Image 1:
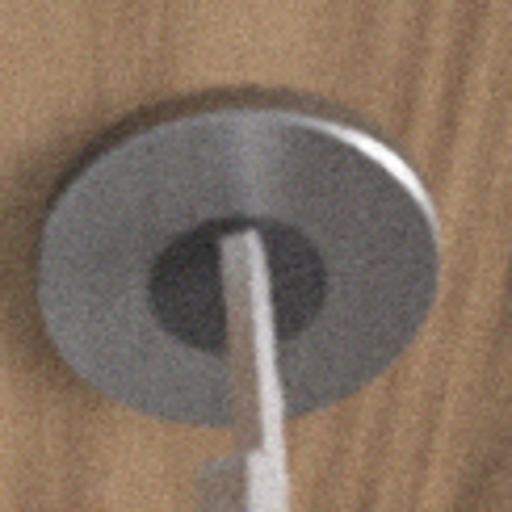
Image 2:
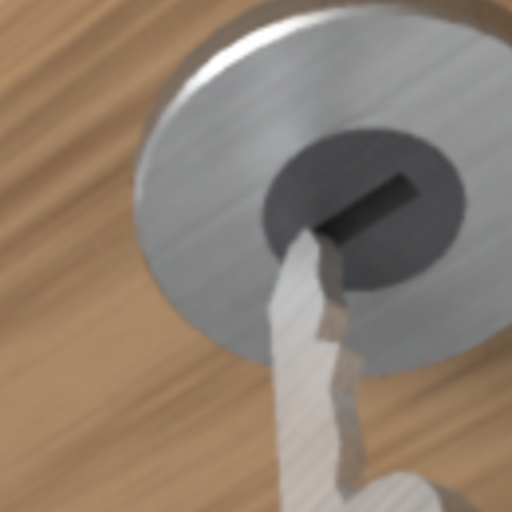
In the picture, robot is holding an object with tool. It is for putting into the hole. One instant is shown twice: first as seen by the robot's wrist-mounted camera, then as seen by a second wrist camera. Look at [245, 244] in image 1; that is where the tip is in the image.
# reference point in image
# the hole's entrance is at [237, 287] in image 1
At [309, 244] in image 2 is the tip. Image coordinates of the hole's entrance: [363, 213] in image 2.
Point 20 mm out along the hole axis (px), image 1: [252, 495]
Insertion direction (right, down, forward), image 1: [0.00, -0.79, 0.61]
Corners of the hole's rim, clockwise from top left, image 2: [306, 232], [401, 170], [422, 193], [327, 253]
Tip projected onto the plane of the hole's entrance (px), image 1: [245, 243]
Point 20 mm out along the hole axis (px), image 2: [388, 439]
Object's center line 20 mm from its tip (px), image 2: [327, 470]
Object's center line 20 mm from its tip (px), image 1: [262, 453]
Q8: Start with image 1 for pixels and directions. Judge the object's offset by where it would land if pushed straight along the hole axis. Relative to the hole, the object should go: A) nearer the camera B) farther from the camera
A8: B
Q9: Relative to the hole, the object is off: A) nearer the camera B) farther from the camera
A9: A
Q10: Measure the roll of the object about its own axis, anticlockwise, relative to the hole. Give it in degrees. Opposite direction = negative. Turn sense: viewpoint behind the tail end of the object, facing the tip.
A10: +19
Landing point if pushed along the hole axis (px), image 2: [309, 242]
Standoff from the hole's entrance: 0.1 mm
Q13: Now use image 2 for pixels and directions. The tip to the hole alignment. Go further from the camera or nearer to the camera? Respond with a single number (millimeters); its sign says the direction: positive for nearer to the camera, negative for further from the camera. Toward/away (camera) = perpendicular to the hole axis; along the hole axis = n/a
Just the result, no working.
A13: +1.8
